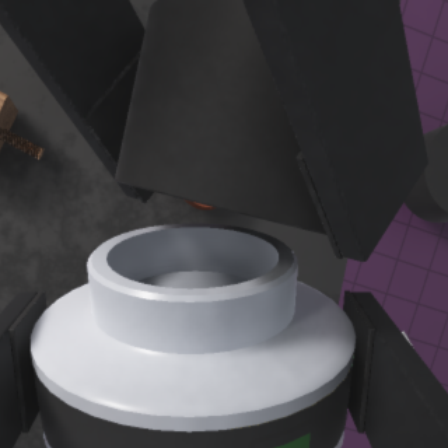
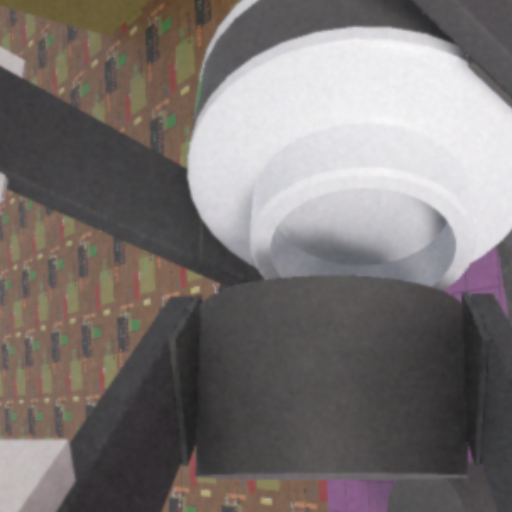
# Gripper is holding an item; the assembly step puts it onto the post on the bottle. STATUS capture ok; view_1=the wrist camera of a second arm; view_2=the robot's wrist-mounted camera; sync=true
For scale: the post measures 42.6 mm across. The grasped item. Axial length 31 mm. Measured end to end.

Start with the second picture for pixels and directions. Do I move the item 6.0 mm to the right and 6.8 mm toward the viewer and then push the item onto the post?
Not yet. Swing the item's tail end 20° toward the viewer, pivoting on its leading end. Then make that move, and push it straight on.

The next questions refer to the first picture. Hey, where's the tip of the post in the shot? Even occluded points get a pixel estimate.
(192, 254)

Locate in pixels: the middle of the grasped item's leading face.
(237, 211)

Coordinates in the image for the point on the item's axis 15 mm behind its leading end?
(256, 134)

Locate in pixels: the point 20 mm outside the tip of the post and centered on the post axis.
(191, 154)

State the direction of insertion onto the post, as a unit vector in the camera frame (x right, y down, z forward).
[0.00, 0.88, 0.47]

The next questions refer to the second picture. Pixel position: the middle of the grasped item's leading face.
(331, 312)

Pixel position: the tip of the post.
(362, 253)

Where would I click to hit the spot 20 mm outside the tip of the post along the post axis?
(364, 343)

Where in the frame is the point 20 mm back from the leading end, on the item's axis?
(331, 417)

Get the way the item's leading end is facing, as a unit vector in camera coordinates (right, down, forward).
[0.00, -0.98, 0.18]

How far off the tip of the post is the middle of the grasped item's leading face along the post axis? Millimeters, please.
8.7 mm

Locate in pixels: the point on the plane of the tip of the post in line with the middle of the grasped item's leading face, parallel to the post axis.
(331, 275)

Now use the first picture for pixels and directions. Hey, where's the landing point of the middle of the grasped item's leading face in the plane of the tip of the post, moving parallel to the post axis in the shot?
(236, 252)
